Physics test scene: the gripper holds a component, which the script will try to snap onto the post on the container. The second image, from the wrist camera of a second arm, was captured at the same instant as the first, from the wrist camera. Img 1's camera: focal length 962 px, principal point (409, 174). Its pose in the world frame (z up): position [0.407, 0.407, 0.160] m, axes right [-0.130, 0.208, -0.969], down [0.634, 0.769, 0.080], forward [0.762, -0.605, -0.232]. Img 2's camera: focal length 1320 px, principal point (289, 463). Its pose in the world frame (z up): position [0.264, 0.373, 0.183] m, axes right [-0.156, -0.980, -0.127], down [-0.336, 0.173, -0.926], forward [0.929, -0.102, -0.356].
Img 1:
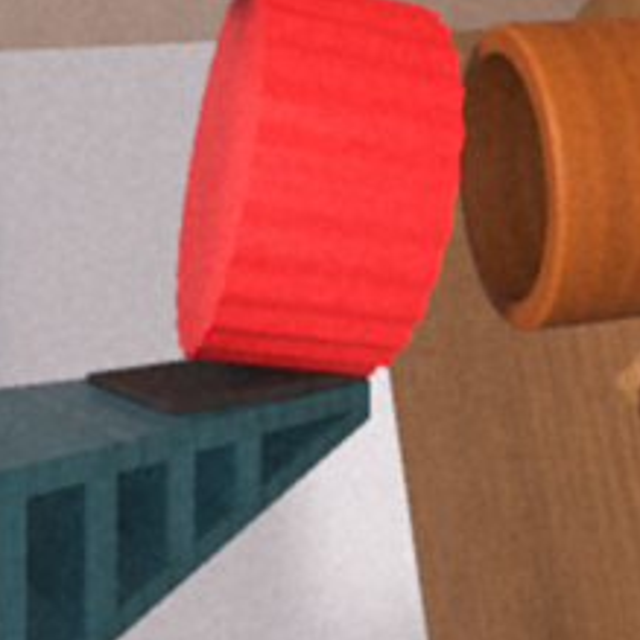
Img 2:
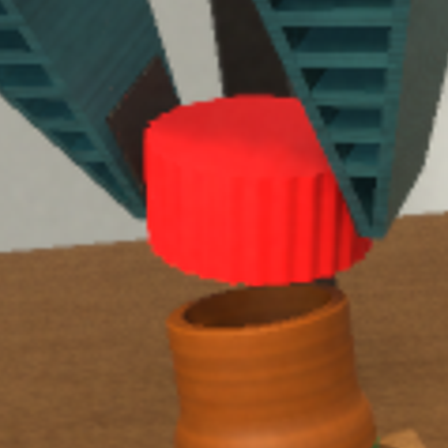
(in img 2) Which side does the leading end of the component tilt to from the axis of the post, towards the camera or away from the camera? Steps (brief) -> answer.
If it were straight, the component would be seen about 79° from end-on
It's seen about 66° from end-on
Its rear end leans 79 - 66 = 13° towards the camera, so its leading end points away from the camera
Answer: away
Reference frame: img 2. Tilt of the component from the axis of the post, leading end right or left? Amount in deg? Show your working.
Leading end at (260, 235)
10 mm back along its center line: (261, 178)
If it were straight, that would be at (252, 175)
The difference has a component of 8.3 px right
At about 6.1 px/mm, that's 8.3 / 6.1 = 1.4 mm
Its rear end leans asin(1.4 / 10) = 8° that way, so its leading end points left
Answer: left, 8°
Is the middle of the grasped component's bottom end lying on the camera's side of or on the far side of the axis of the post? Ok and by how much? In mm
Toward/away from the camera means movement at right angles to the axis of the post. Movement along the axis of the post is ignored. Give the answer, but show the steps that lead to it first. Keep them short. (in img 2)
Img 2: leading end at (260, 235), post at (256, 305)
Img 1: leading end at (384, 188), post at (499, 178)
Let g be the gap along the axis, d the offset away from img 2's camera, and s the offset to the right in img 2
s ≈ 2.3 mm
In img 2 it looks 11.5 mm out along the axis: 0.97 g + 0.24 d = 11.5
In img 1 it looks 0.1 mm across the axis (down is positive): 0.52 d - 0.85 s = 0.1
Solving: g = 10.9 mm, d = 4.0 mm
Answer: far side, 4.0 mm
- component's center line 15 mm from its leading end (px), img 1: (240, 164)
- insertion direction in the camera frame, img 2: [0.13, 0.93, 0.36]
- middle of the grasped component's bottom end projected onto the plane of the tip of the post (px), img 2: (269, 298)
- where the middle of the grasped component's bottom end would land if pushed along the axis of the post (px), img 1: (486, 180)
